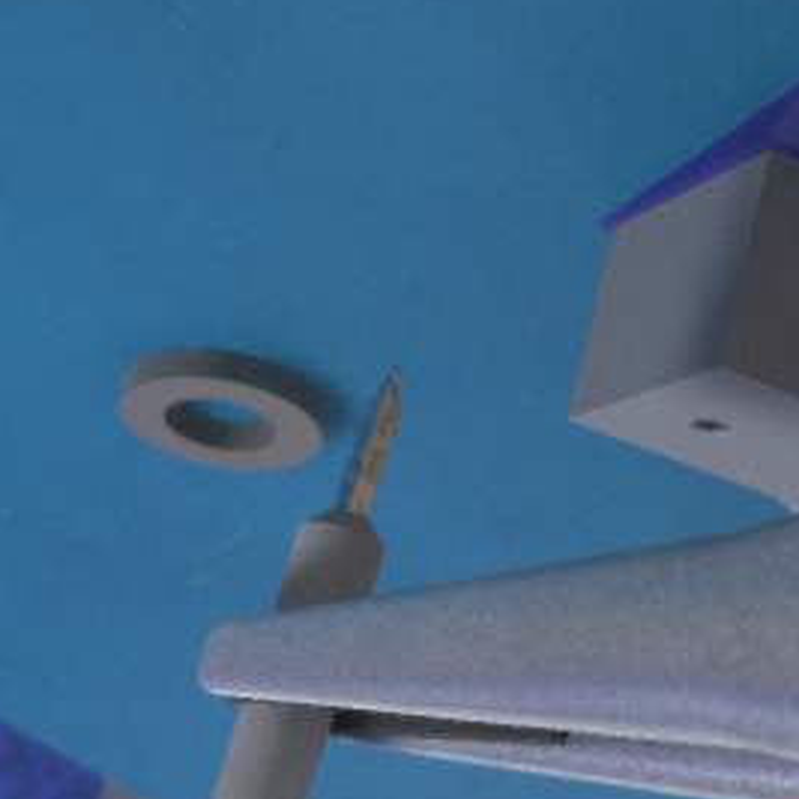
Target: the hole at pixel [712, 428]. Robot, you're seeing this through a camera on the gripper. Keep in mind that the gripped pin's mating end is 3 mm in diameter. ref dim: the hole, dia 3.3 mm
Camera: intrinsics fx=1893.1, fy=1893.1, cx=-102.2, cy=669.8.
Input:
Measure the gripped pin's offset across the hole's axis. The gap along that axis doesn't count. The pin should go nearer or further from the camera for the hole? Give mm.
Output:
Further, 21.5 mm.
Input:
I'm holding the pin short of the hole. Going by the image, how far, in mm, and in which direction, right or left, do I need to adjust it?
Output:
26.8 mm, right
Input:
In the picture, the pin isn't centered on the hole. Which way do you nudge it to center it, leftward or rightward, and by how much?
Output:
Rightward, 26.8 mm
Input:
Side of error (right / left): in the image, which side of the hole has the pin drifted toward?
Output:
Left
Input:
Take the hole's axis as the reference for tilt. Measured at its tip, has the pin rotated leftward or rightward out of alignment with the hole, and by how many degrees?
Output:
Rightward, 3°
